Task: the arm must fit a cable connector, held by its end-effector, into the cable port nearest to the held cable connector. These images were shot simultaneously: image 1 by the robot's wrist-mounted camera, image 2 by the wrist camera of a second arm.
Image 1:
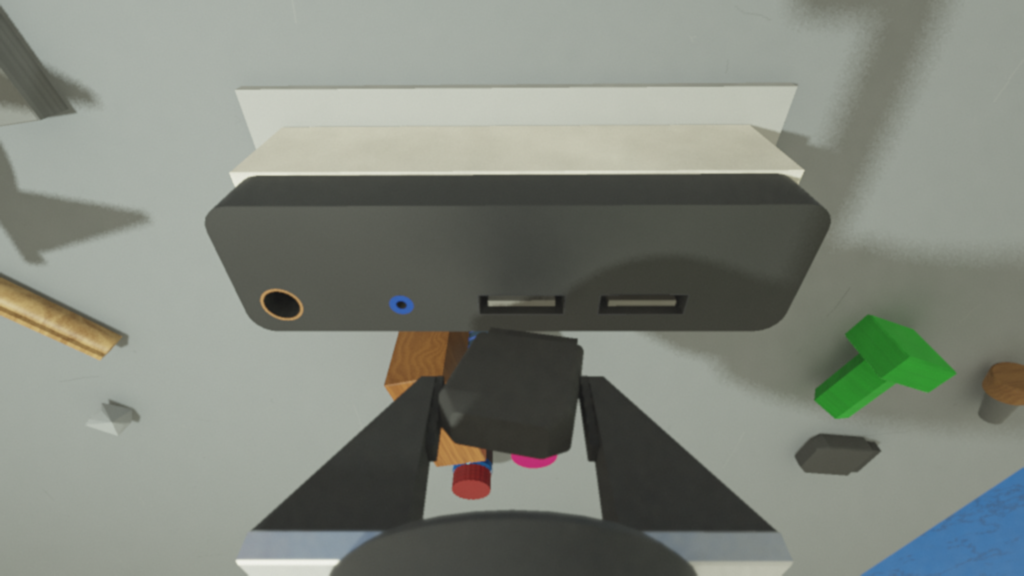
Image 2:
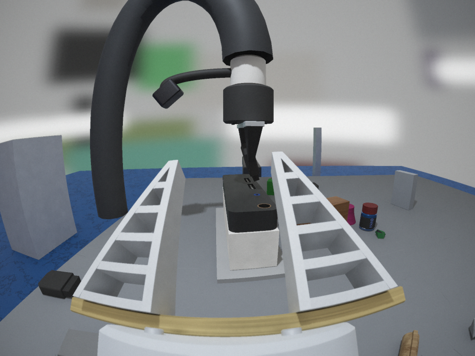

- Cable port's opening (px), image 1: (521, 304)
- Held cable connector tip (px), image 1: (533, 342)
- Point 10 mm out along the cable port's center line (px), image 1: (522, 323)
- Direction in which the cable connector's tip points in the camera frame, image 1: [0.23, -0.36, 0.90]
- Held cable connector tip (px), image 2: (254, 176)
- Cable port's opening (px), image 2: (251, 186)
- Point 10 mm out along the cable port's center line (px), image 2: (251, 179)
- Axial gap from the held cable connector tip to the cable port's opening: 13.8 mm
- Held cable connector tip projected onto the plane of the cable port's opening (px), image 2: (254, 185)
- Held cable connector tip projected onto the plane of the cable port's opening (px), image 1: (531, 315)

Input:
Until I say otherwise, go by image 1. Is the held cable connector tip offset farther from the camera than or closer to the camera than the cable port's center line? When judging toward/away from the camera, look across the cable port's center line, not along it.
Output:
Farther

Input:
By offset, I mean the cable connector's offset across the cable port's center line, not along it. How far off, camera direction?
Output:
5.5 mm too far from the camera.

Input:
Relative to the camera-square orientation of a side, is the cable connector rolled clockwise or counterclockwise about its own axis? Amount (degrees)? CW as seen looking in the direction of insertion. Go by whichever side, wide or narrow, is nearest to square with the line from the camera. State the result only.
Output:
15 degrees counterclockwise

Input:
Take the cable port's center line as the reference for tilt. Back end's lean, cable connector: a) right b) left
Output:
b

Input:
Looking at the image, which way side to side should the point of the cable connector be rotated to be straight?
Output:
Left

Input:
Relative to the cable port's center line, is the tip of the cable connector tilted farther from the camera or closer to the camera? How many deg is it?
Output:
17 degrees farther

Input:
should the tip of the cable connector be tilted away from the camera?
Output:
no

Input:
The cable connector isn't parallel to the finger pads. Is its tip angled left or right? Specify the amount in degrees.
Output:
13 degrees right
